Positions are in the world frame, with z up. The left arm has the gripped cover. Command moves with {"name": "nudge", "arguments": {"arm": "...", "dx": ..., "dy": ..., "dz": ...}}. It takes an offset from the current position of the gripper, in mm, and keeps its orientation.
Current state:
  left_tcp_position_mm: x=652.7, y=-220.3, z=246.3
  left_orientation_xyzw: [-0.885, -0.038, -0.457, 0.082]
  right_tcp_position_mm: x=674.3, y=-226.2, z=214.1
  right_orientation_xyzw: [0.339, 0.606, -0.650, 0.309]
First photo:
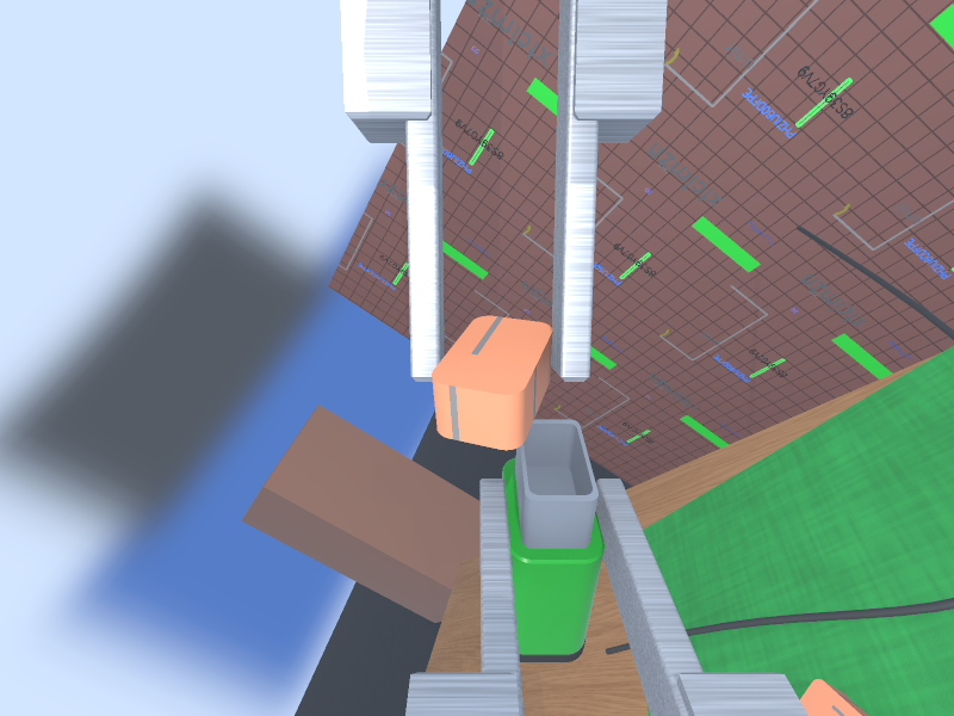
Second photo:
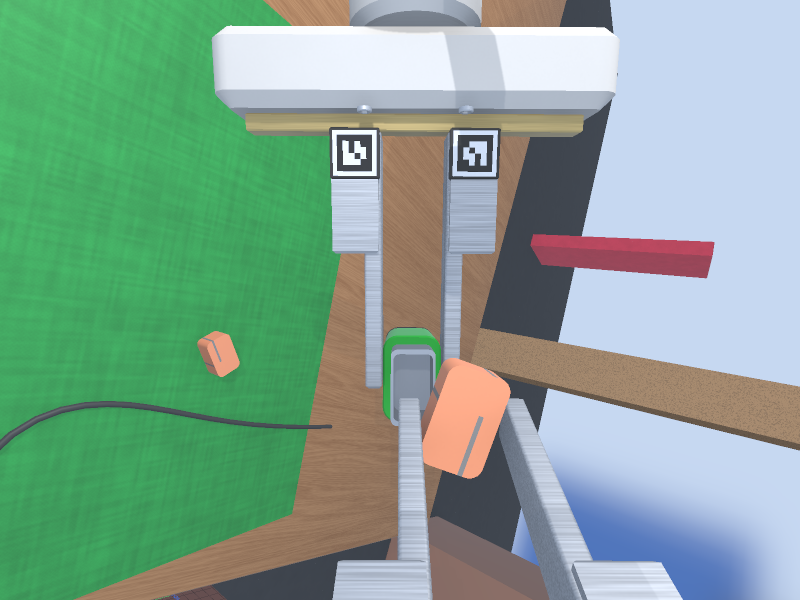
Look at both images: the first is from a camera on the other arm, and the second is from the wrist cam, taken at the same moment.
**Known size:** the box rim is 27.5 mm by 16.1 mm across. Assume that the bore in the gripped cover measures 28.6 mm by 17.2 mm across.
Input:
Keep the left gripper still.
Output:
{"name": "nudge", "arguments": {"arm": "left", "dx": 0.0, "dy": 0.0, "dz": 0.0}}
